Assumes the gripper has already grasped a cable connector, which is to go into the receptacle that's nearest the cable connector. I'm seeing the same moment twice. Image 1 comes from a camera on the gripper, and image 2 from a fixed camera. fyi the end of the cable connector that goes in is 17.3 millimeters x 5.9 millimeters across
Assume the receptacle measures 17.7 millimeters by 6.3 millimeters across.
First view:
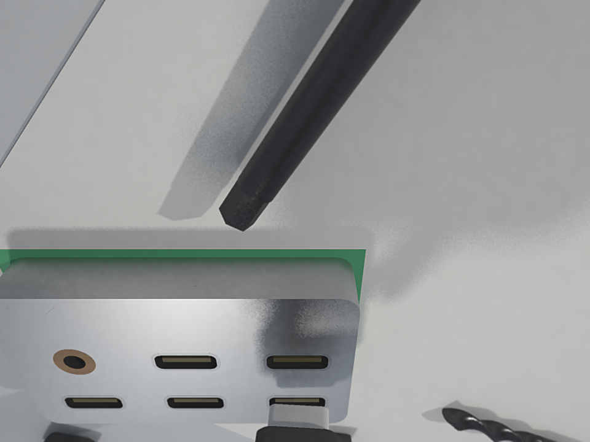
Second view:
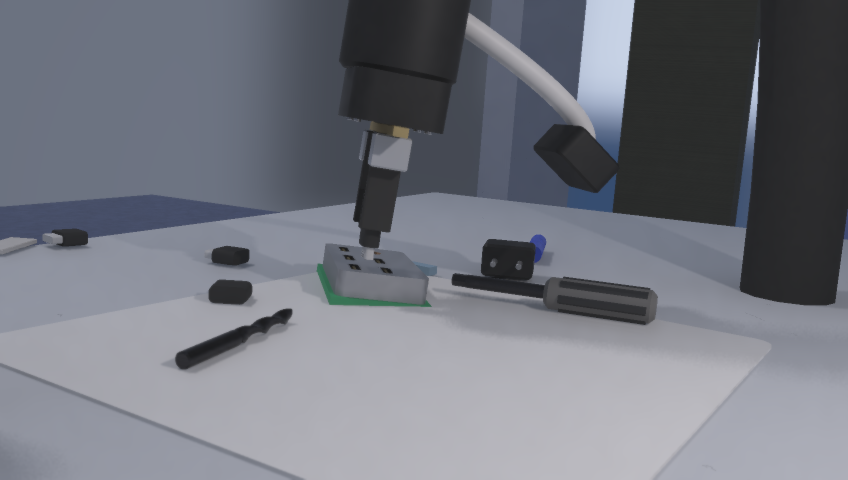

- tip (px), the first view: x=299, y=410
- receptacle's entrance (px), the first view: x=297, y=402
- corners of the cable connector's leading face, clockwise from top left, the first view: x=269, y=403, x=329, y=406, x=328, y=417, x=270, y=414
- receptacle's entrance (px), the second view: x=354, y=266
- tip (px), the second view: x=366, y=258
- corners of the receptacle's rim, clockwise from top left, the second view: x=348, y=263, x=357, y=264, x=361, y=270, x=351, y=269
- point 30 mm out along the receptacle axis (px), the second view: x=361, y=220
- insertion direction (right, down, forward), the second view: [-0.15, 0.98, 0.14]
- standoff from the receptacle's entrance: 6.6 mm
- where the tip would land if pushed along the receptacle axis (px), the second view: x=365, y=268
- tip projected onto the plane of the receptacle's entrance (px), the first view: x=298, y=390

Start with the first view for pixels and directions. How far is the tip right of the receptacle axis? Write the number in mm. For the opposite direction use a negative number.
0.6

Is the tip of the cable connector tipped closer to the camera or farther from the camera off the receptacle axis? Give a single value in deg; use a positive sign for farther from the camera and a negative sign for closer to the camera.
0.1

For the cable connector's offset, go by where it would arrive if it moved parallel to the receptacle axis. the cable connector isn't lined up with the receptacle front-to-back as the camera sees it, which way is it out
forward, toward the camera

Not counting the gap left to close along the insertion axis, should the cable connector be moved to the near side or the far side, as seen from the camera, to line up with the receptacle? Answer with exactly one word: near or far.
far

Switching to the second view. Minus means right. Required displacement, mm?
6.8 mm

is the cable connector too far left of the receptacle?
no
